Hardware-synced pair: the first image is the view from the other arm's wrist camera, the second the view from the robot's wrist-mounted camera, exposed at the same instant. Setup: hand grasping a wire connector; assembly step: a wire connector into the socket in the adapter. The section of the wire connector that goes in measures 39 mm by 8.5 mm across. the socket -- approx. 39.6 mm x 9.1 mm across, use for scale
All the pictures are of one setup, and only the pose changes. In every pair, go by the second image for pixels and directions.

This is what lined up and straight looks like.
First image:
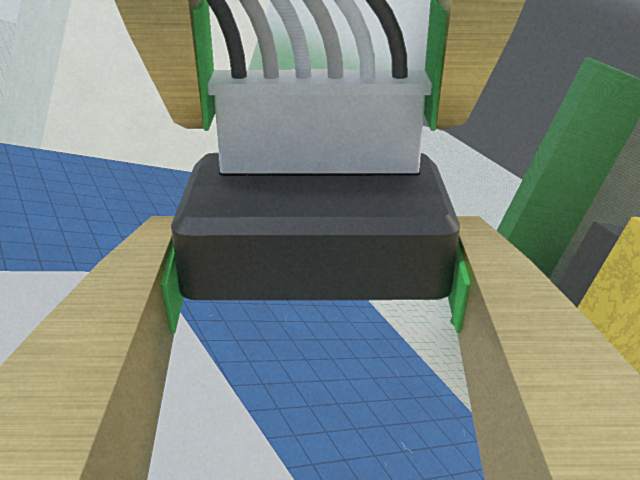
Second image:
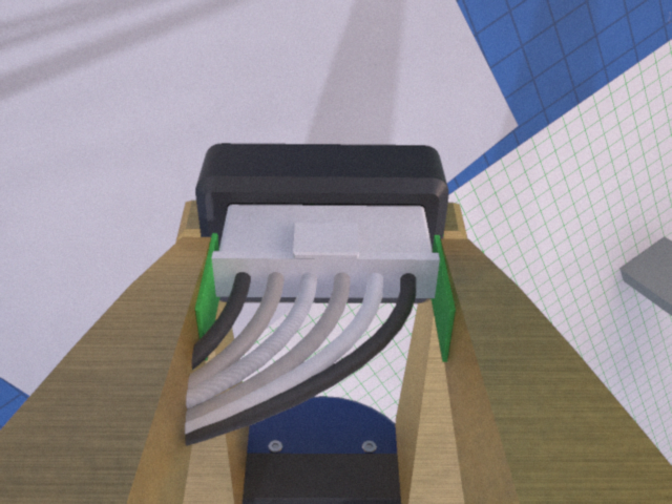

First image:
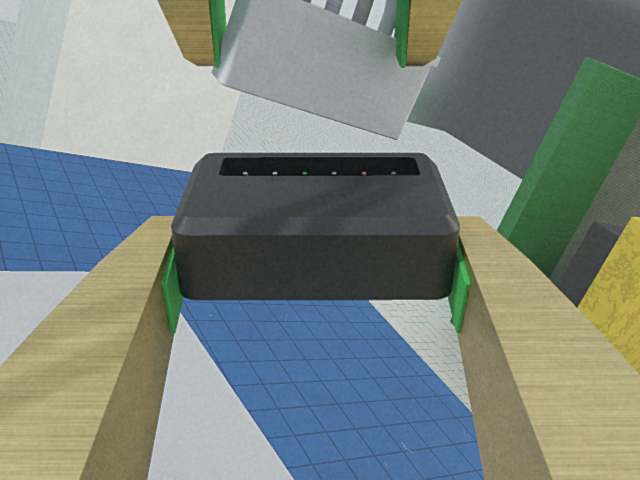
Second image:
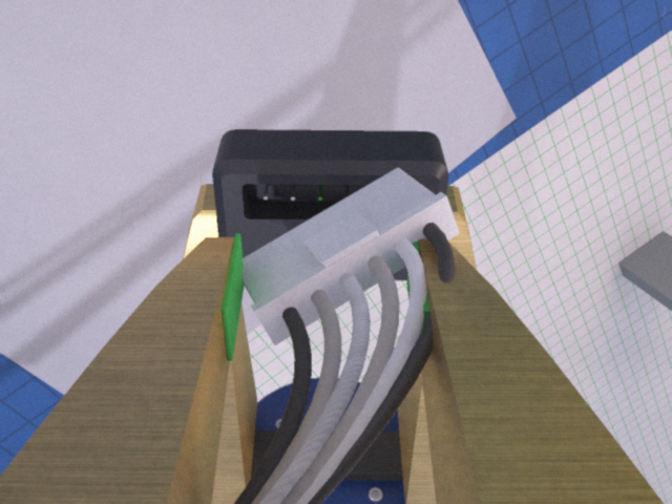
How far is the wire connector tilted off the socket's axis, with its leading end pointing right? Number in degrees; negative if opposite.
-22

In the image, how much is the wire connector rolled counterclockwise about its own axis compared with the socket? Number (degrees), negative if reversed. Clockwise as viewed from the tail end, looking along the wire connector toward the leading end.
22

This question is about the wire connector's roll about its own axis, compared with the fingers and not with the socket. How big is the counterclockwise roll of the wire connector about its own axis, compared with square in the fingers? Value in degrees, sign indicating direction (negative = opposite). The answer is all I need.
24

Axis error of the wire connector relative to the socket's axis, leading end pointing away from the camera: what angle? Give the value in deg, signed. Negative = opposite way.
9

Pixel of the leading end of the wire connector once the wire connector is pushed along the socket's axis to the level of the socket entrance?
[324, 199]

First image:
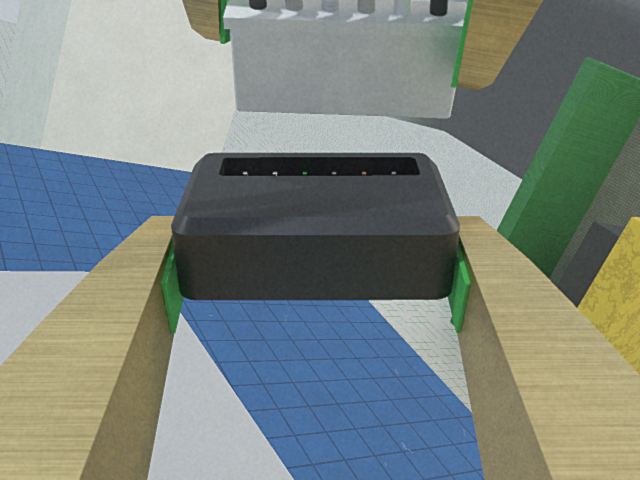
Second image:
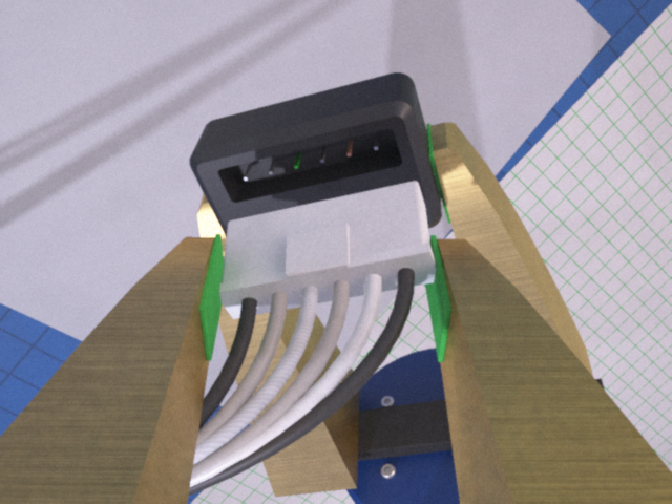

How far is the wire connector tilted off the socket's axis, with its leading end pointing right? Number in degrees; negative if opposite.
-8

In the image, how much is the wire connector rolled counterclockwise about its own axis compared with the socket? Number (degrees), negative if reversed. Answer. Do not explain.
-1

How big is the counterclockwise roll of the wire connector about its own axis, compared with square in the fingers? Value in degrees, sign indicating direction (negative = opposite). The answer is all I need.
18

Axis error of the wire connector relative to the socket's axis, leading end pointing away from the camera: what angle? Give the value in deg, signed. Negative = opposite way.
-11

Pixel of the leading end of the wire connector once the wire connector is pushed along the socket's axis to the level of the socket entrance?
[332, 176]

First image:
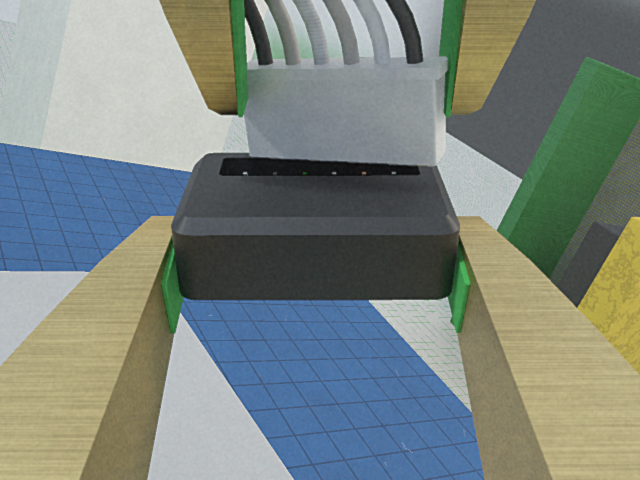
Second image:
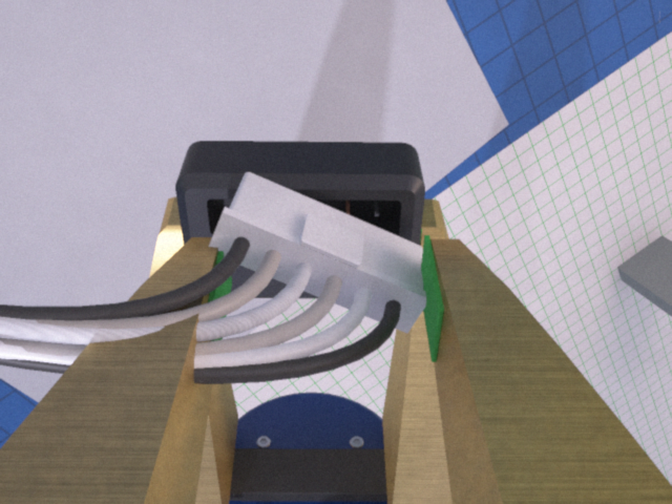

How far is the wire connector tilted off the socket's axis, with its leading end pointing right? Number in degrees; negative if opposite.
6

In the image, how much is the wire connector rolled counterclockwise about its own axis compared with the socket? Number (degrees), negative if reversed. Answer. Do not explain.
-23

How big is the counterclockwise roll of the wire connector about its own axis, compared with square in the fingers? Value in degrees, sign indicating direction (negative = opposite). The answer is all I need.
-23

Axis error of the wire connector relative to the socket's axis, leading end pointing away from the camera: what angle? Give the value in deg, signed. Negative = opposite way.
4

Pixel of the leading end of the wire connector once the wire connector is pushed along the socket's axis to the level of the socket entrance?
[328, 218]

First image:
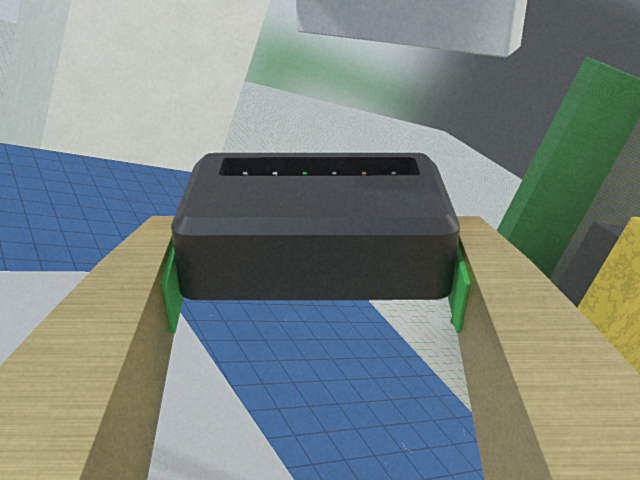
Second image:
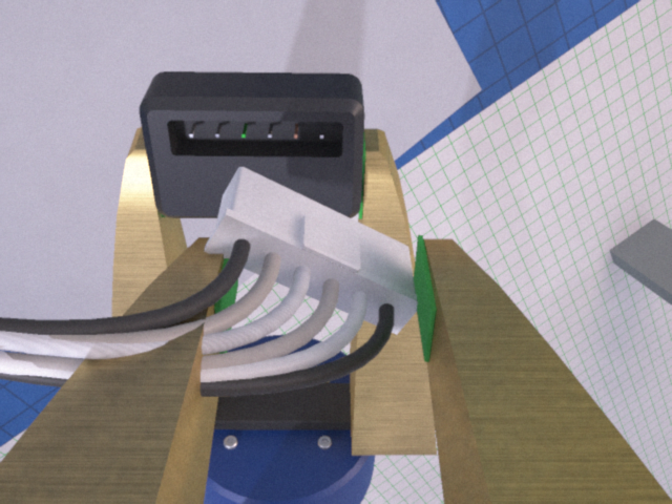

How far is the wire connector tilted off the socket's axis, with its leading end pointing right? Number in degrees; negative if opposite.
0

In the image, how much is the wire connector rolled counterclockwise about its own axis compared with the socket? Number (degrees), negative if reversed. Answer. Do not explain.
-29

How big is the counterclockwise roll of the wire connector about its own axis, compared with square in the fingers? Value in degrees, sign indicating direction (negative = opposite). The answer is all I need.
-29

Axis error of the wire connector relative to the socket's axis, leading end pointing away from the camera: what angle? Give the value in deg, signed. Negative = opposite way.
1

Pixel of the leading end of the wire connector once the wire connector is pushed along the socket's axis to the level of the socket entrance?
[319, 157]
